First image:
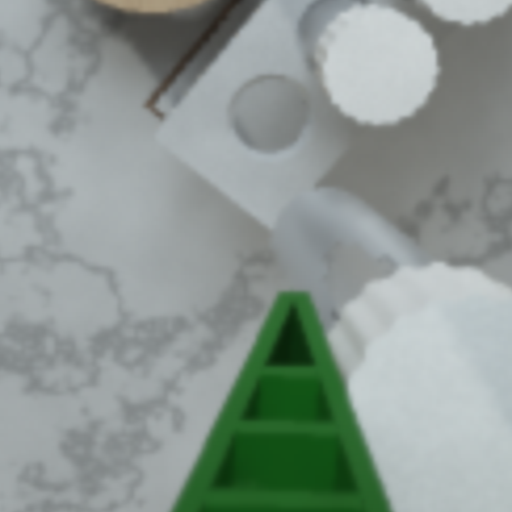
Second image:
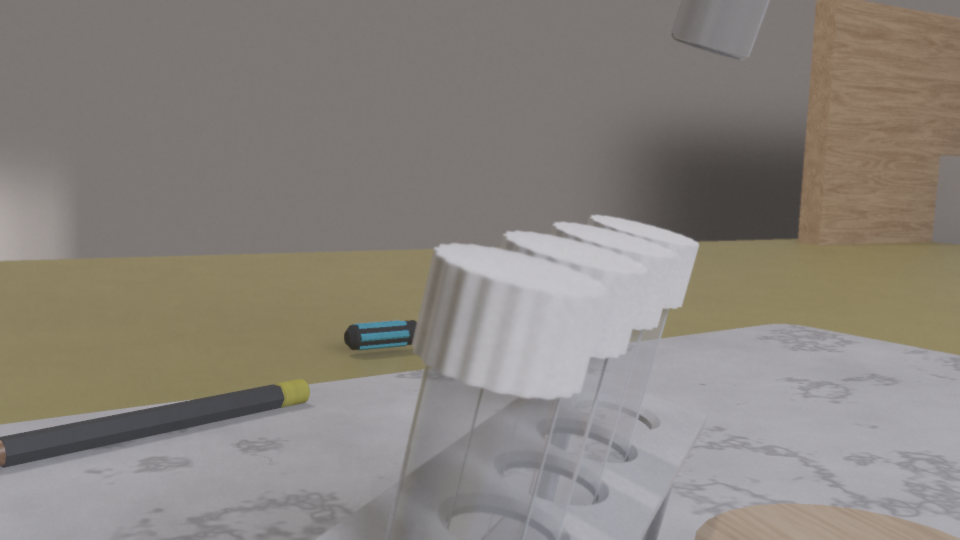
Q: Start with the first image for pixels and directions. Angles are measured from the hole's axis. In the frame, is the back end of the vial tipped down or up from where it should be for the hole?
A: up
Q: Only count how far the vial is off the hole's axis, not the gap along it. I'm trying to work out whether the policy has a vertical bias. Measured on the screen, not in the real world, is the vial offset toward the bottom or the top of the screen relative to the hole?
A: Bottom
